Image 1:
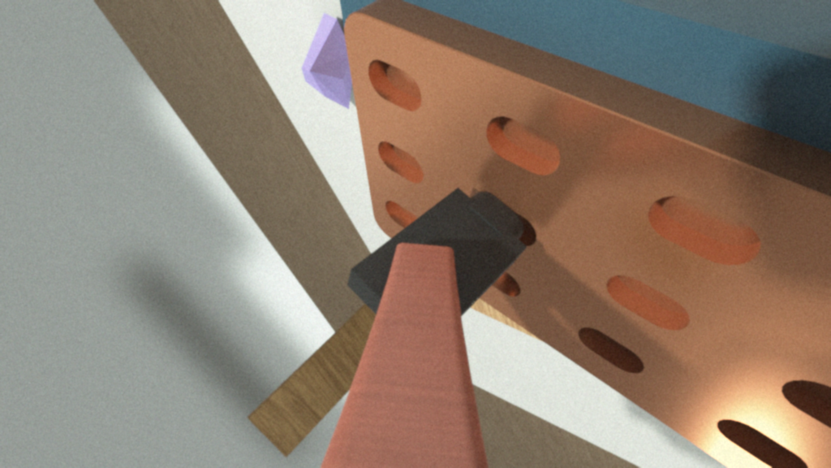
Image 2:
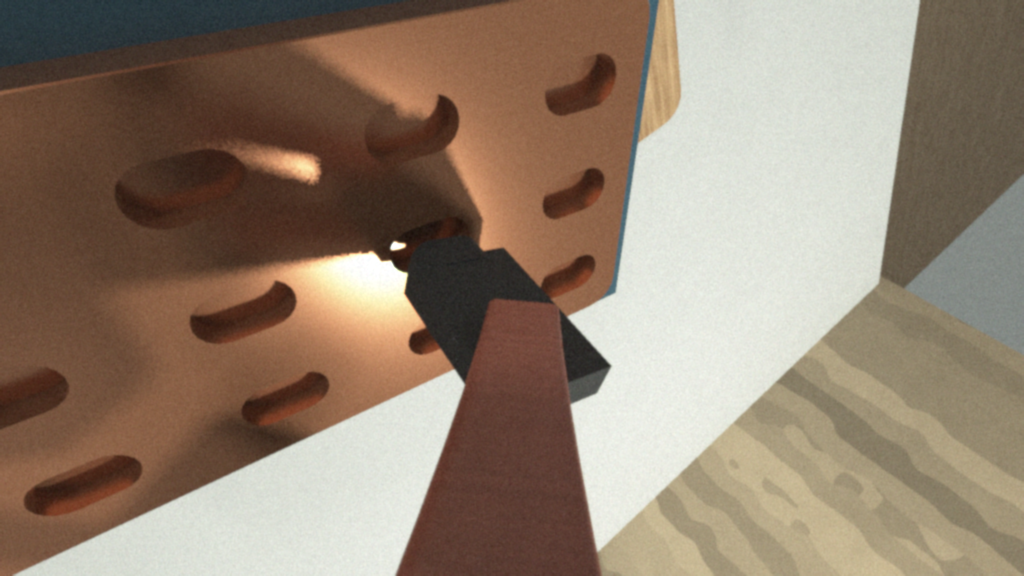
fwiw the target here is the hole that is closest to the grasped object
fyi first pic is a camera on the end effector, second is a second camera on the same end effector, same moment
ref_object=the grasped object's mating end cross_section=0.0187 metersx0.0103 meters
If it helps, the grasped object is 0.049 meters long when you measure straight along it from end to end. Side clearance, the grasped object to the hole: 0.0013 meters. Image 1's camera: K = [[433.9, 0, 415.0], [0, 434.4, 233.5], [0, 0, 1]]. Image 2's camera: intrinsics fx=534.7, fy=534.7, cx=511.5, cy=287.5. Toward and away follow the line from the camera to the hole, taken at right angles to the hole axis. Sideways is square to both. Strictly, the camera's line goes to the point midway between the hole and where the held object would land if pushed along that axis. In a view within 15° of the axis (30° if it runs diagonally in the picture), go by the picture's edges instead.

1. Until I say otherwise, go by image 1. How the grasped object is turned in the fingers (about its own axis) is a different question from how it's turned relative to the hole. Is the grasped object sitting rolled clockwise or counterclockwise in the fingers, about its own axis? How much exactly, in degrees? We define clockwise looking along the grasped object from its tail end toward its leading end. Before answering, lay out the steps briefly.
Across its leading end, its midline runs from (477, 195) to (520, 233)
Square in the fingers, that would run from (475, 200) to (523, 228)
So it's rolled about 15° clockwise
Final answer: Clockwise, 15 degrees

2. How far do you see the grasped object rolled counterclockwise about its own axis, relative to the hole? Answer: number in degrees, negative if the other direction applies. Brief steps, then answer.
Across its leading end, its midline runs from (477, 195) to (520, 233)
Matched to the hole, that would run from (475, 200) to (523, 228)
So it's rolled about 15° clockwise
Final answer: -15

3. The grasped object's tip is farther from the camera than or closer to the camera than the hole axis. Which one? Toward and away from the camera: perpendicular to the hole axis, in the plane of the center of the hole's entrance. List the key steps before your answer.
Image 1: leading end at (498, 214), hole at (505, 222)
Image 2: leading end at (442, 253), hole at (430, 245)
Let g be the gap along the axis, d the offset away from image 1's camera, and s the offset to the right in image 1
s ≈ -3.4 mm
In image 1 it looks -0.5 mm out along the axis: 0.8 g + 0.6 d + 0.01 s = -0.5
In image 2 it looks 3.4 mm out along the axis: 0.65 g - 0.52 d - 0.55 s = 3.4
Solving: g = 0.8 mm, d = -1.9 mm
Final answer: Closer

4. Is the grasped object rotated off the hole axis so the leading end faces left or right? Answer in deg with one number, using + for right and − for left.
3

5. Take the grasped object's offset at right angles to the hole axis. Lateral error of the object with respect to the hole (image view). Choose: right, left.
Left

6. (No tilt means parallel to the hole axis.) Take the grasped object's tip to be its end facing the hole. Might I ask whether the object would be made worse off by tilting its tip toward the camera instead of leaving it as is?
No

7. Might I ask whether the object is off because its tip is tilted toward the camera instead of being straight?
No

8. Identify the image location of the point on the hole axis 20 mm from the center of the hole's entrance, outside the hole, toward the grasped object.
(466, 264)

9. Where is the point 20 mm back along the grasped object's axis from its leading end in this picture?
(458, 249)

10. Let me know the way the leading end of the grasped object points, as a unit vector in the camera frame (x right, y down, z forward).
[0.67, -0.52, 0.53]

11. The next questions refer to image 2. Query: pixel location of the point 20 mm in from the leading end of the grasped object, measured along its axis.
(483, 305)

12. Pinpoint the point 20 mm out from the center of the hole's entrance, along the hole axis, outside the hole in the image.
(469, 291)

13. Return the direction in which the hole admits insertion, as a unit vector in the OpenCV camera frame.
[-0.53, -0.55, 0.65]

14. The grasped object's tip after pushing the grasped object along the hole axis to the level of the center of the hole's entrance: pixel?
(441, 252)

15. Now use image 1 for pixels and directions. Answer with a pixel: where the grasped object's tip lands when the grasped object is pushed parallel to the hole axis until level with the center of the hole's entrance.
(500, 212)
